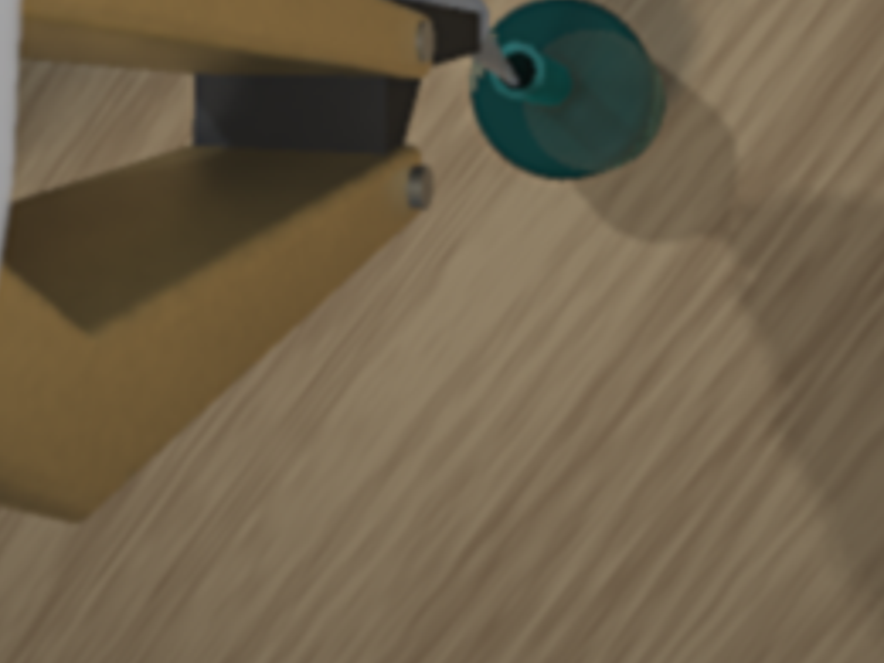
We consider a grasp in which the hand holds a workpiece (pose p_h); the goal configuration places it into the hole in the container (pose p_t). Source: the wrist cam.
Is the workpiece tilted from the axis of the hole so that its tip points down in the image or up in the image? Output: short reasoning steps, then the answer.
Tip at [514, 81]
20 mm back along its center line: [492, 58]
If it were straight, that would be at [494, 75]
The difference has a component of 16.4 px up in the image
At about 4.84 px/mm, that's 16.4 / 4.84 = 3.4 mm
Its rear end leans asin(3.4 / 20) = 10° that way, so its tip points down in the image
Answer: down
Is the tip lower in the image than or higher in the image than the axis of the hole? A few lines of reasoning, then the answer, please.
Tip at [514, 81], hole at [516, 70]
Gap along the axis ≈ 1.8 mm
Pushed straight in, it lands at [515, 82]
Its miss has a component of 11.4 px down in the image
Scale that way ≈ 4.35 px/mm
Offset = 11.4 / 4.35 = 2.6 mm
Answer: lower
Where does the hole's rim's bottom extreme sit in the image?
[517, 90]
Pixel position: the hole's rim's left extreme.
[497, 71]
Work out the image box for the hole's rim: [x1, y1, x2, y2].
[497, 50, 536, 90]
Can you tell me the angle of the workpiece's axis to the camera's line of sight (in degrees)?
19
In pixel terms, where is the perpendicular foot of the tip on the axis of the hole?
[515, 70]
